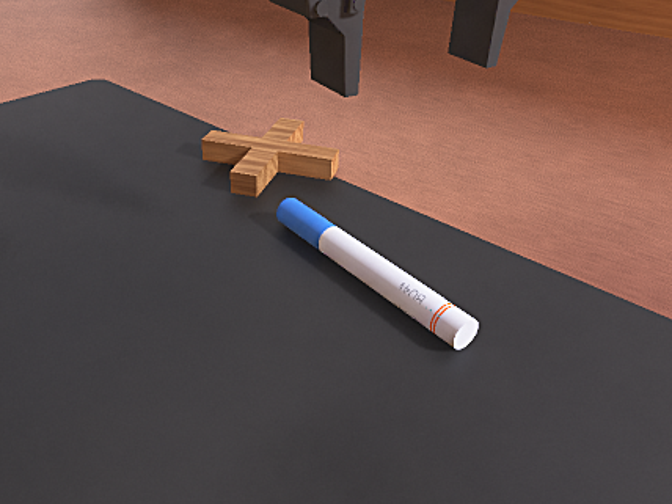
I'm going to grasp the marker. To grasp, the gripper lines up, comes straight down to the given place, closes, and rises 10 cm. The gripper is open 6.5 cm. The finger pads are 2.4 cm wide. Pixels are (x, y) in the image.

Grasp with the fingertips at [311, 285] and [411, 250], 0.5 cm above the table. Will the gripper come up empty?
No
